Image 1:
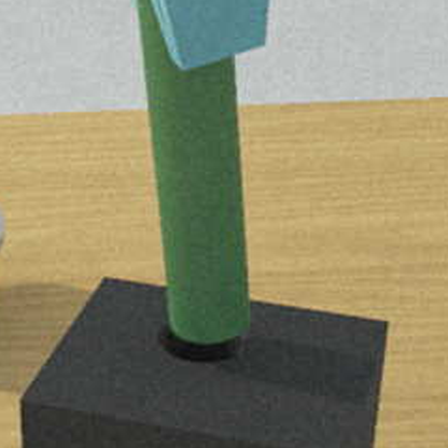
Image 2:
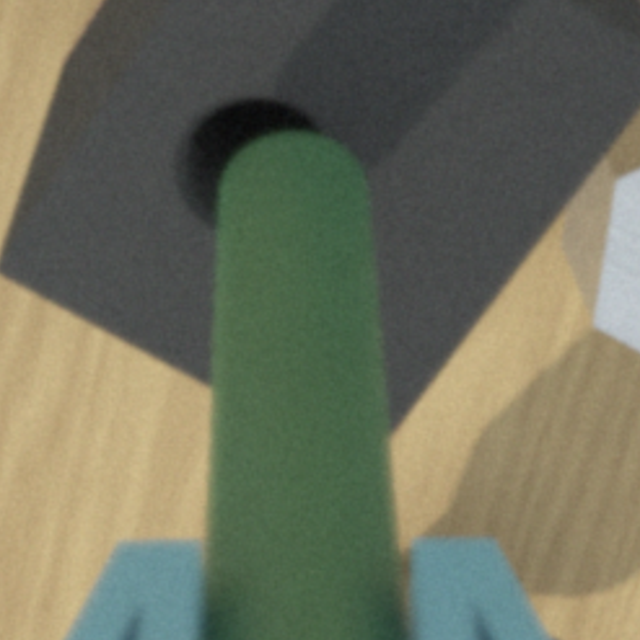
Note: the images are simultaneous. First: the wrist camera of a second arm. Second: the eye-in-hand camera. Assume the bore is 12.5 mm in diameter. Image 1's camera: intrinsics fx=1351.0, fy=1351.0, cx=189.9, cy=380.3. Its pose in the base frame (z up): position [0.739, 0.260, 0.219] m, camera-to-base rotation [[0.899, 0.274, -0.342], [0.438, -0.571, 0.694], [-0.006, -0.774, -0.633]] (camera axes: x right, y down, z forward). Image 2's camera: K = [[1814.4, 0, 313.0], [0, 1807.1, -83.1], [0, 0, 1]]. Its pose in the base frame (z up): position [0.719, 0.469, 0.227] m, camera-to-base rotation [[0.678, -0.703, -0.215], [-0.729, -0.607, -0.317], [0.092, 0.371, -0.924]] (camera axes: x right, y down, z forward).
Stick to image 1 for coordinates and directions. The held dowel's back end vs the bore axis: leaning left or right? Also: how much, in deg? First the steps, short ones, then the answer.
Leading end at (210, 320)
30 mm back along its center line: (195, 139)
If it were straight, that would be at (217, 134)
The difference has a component of 21.6 px left
At about 7.23 px/mm, that's 21.6 / 7.23 = 3.0 mm
Its back end leans asin(3.0 / 30) = 6° that way, so its leading end points right
Answer: left, 6°
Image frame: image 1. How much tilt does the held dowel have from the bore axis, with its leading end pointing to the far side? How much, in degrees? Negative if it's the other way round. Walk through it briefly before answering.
Leading end at (210, 320)
30 mm back along its center line: (195, 139)
If it were straight, that would be at (217, 134)
The difference has a component of 4.9 px to the near side
At about 2.87 px/mm, that's 4.9 / 2.87 = 1.7 mm
Its back end leans asin(1.7 / 30) = 3° that way, so its leading end points to the far side
Answer: +3
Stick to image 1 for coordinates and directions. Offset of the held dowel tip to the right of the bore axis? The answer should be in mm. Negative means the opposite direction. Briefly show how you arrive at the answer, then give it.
Leading end at (210, 320), bore at (203, 338)
Gap along the axis ≈ 5.2 mm
Pushed straight in, it lands at (209, 348)
Its miss has a component of 6.9 px right
Scale that way ≈ 6.49 px/mm
Offset = 6.9 / 6.49 = 1.1 mm
Answer: +1.1
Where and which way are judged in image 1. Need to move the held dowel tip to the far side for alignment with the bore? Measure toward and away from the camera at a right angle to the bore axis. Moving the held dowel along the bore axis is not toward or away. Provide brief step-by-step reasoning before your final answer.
Image 1: leading end at (210, 320), bore at (203, 338)
Image 2: leading end at (294, 195), bore at (256, 168)
Let g be the gap along the axis, d the offset away from image 1's camera, and s the offset to the right in image 1
s ≈ 1.1 mm
In image 1 it looks 2.8 mm out along the axis: 0.85 g + 0.52 d = 2.8
In image 2 it looks 3.2 mm across the axis (right is positive): -0.97 d + 0.25 s = 3.2
Solving: g = 5.1 mm, d = -3.0 mm
Answer: yes
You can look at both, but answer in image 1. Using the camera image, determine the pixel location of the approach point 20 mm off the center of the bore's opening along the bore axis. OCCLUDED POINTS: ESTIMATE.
(206, 222)
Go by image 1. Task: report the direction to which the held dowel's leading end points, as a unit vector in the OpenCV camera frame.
[0.08, 0.80, 0.59]
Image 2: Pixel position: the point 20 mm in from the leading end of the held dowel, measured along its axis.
(297, 349)
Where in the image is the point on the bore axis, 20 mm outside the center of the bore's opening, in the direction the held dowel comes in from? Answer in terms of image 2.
(249, 287)
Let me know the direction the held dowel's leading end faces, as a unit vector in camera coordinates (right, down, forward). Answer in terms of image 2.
[-0.02, -0.42, 0.91]
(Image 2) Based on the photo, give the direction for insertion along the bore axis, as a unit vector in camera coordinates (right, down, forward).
[0.00, -0.32, 0.95]
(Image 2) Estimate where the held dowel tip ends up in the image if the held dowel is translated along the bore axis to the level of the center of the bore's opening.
(294, 167)
